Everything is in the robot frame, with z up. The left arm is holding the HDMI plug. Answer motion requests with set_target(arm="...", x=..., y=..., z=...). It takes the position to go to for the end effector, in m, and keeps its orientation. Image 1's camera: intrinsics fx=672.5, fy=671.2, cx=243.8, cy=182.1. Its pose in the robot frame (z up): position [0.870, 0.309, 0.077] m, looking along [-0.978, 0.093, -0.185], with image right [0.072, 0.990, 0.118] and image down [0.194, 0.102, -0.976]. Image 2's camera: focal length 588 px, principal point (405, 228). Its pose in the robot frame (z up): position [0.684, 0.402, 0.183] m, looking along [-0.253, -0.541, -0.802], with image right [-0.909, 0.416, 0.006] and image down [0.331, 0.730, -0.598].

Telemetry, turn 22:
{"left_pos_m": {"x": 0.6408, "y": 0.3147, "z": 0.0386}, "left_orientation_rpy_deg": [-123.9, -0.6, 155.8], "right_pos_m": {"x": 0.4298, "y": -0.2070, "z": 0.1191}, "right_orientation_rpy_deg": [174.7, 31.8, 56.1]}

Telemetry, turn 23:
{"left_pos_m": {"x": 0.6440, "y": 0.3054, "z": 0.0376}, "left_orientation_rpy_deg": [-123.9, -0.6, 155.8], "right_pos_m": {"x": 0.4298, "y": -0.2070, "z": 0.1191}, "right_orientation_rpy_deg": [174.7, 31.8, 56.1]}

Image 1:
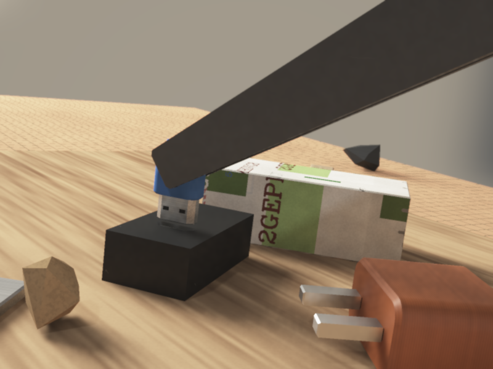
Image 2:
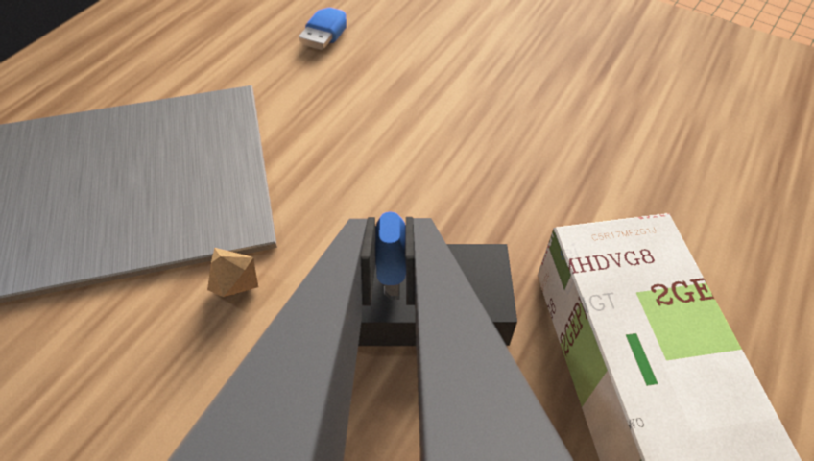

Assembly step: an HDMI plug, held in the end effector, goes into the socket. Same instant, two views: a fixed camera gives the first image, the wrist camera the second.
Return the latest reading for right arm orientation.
[174.7, 31.8, 56.1]

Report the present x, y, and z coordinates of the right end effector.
{"x": 0.4298, "y": -0.2070, "z": 0.1191}
